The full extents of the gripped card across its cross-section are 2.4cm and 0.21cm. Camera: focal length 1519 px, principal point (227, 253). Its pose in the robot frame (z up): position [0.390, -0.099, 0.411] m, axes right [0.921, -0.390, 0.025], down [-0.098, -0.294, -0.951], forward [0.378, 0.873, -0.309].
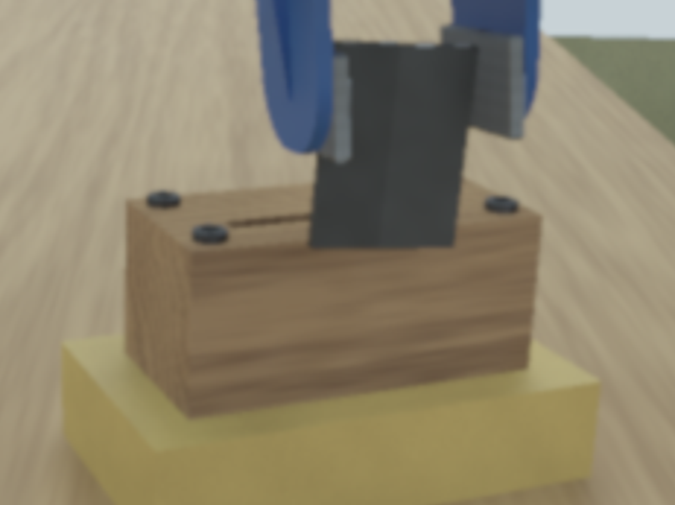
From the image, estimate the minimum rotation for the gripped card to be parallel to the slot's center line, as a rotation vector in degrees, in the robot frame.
[1, -4, 0]
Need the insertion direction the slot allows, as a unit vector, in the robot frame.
[0.00, 0.00, -1.00]
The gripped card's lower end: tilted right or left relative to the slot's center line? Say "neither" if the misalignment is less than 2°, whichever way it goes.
Left
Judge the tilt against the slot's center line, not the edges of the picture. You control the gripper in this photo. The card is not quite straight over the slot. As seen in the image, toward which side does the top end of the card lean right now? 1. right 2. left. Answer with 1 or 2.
1
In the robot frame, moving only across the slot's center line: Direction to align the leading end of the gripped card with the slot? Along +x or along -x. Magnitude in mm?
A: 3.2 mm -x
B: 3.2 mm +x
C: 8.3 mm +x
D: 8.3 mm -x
B
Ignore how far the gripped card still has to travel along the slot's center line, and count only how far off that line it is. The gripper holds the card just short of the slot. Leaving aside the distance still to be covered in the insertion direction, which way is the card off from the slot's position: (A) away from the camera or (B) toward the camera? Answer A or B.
B
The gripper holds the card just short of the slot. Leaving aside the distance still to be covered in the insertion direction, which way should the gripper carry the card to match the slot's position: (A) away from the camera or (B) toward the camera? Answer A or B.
A
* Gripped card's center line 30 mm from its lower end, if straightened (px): (392, 56)
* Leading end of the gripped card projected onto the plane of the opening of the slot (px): (379, 285)
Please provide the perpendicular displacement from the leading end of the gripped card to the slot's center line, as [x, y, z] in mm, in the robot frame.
[3.2, 37.3, 0.0]
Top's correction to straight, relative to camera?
3° toward the camera.
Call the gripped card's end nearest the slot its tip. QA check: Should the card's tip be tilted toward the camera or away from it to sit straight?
The tip should be tilted 3° away from the camera.
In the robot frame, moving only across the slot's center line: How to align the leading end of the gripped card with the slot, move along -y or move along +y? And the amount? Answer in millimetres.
+y, 37.3 mm
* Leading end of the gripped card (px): (381, 247)
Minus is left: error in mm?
14.4 mm
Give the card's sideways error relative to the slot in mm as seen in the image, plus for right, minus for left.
+14.4 mm
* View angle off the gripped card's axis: 75°
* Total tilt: 4°
